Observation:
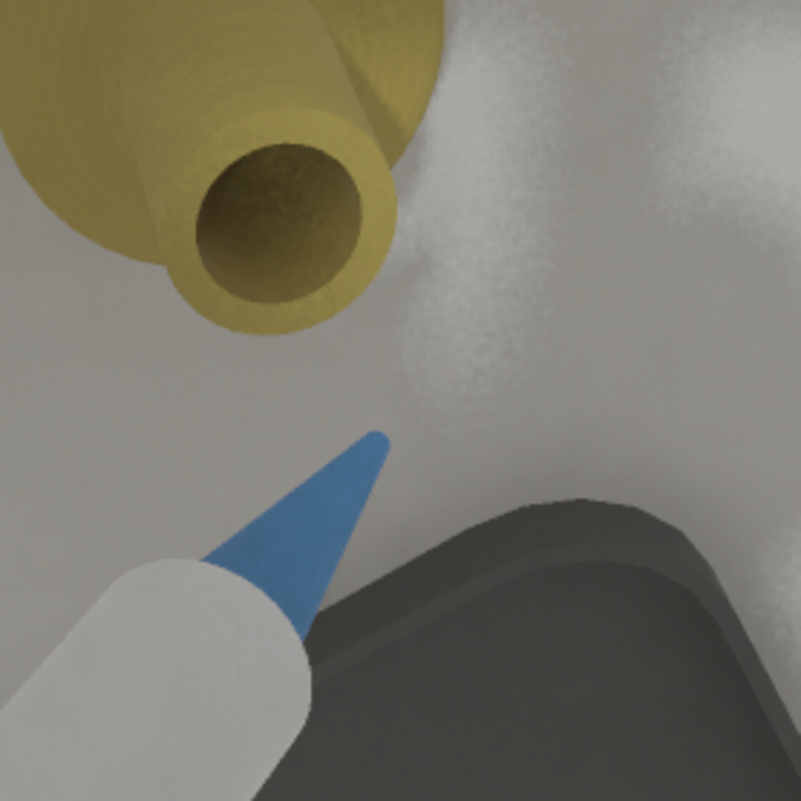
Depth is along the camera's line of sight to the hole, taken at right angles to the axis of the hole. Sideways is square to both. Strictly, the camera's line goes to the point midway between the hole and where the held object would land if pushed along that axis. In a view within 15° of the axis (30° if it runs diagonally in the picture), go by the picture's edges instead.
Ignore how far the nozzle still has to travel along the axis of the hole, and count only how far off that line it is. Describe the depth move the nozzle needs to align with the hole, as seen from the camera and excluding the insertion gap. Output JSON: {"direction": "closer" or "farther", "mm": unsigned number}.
{"direction": "farther", "mm": 4.4}
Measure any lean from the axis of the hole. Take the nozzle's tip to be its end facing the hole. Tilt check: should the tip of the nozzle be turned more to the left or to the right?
left
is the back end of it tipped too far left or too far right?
left
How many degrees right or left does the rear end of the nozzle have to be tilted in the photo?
28° right.
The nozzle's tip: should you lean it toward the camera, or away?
toward
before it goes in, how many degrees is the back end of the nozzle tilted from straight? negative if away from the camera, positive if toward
+14°
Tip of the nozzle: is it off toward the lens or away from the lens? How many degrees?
Away from the lens, 14°
